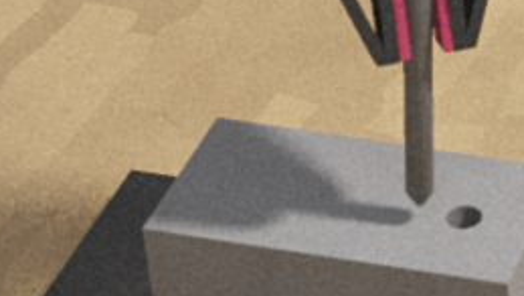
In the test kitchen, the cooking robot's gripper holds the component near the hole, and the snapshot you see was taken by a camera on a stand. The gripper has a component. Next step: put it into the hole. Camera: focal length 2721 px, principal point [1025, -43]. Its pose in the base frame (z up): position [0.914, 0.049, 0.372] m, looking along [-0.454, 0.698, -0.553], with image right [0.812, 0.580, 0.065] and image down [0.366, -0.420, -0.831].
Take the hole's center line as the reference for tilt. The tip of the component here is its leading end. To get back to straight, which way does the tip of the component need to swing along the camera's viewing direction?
Away from the camera

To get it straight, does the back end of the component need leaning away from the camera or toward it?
Toward the camera

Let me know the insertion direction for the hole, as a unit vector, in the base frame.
[0.00, 0.00, -1.00]

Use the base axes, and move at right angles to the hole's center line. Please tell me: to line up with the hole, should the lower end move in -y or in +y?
+y

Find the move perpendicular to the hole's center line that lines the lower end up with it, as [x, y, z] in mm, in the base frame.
[5.4, 5.3, 0.0]

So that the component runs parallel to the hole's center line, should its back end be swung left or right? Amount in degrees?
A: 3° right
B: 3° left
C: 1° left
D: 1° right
B

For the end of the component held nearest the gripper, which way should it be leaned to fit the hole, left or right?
left

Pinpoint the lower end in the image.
[419, 203]

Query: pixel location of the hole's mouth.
[464, 217]

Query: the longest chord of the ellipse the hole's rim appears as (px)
37 px

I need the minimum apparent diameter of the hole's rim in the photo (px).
23 px

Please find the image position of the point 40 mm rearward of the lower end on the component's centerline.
[417, 12]

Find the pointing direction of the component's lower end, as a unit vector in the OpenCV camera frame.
[-0.10, 0.85, 0.51]

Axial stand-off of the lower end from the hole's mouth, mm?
3.5 mm

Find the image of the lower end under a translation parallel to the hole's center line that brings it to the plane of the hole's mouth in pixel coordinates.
[420, 219]

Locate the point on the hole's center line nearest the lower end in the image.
[463, 201]

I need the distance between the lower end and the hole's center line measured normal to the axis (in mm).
7.6 mm
